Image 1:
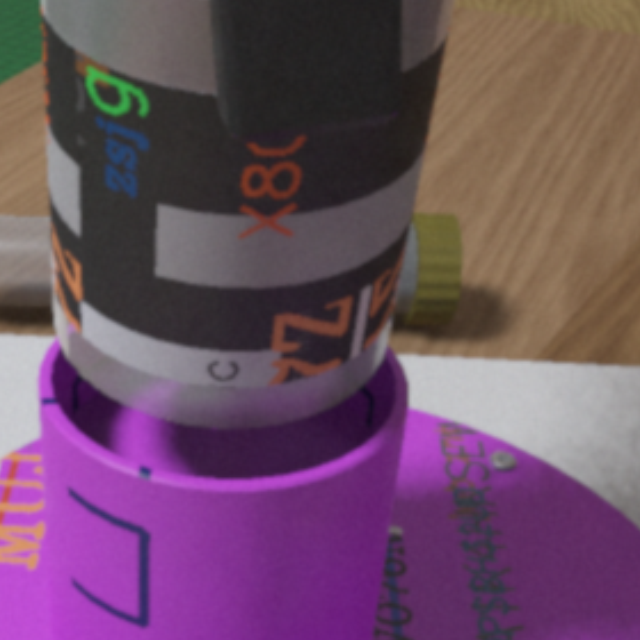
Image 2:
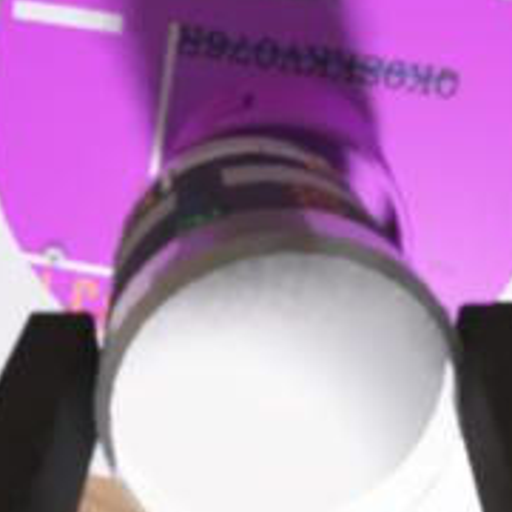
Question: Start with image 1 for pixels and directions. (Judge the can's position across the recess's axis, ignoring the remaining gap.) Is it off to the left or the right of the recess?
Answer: left
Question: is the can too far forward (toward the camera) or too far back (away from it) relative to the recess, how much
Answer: too far back, 4.6 mm
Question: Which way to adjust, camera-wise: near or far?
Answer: Near.
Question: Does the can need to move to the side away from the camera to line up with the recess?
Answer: No
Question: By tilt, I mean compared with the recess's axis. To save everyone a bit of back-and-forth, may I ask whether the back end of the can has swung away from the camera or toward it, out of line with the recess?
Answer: Toward
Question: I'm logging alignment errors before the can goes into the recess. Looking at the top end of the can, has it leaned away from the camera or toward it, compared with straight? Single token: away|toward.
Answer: toward
